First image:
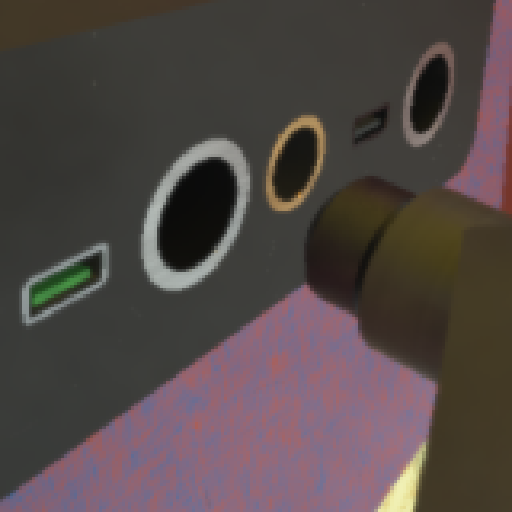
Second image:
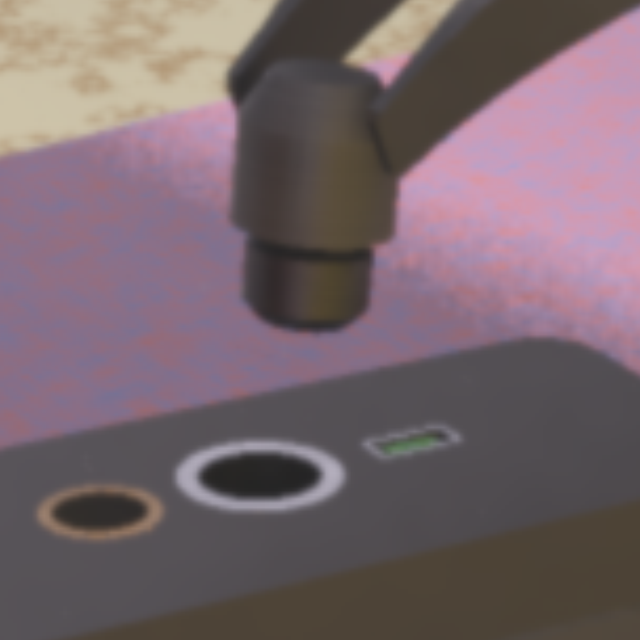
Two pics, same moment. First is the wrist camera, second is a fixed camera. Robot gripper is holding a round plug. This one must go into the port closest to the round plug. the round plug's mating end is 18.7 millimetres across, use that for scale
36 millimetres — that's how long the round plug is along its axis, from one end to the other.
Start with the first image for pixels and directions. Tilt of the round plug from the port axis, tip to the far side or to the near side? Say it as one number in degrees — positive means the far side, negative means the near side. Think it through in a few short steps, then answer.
Tip at [335, 230]
10 mm back along its center line: [390, 257]
If it were straight, that would be at [396, 251]
The difference has a component of 2.5 px to the near side
At about 2.8 px/mm, that's 2.5 / 2.8 = 0.9 mm
Its rear end leans asin(0.9 / 10) = 5° that way, so its tip points to the far side
So: 5

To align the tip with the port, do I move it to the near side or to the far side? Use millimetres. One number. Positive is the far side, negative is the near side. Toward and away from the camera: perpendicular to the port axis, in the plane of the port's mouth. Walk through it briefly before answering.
The first image: tip at [335, 230], port at [199, 214]
The second image: tip at [303, 319], port at [259, 475]
Let g be the gap along the axis, d the offset away from the first image's camera, and s the offset downward in the first image
s ≈ -4.6 mm
In the first image it looks 18.3 mm out along the axis: 0.83 g + 0.56 d + 0.01 s = 18.3
In the second image it looks 6.6 mm across the axis (right is positive): -1.0 d + 0.08 s = 6.6
Solving: g = 26.8 mm, d = -7.0 mm
So: 7.0

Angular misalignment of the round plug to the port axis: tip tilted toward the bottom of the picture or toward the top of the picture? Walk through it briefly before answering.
Tip at [335, 230]
10 mm back along its center line: [390, 257]
If it were straight, that would be at [396, 251]
The difference has a component of 6.8 px toward the bottom of the picture
At about 7.3 px/mm, that's 6.8 / 7.3 = 0.9 mm
Its rear end leans asin(0.9 / 10) = 5° that way, so its tip points toward the top of the picture
So: Up

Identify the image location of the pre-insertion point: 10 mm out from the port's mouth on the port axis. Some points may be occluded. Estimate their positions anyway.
[250, 233]

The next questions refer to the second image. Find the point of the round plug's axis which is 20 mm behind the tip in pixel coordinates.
[315, 185]

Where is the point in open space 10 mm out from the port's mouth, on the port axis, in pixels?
[258, 413]

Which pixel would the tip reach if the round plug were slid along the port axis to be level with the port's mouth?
[305, 489]

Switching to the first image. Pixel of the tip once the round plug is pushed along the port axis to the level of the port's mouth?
[186, 177]

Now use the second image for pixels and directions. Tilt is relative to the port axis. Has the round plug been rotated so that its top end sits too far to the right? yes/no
yes
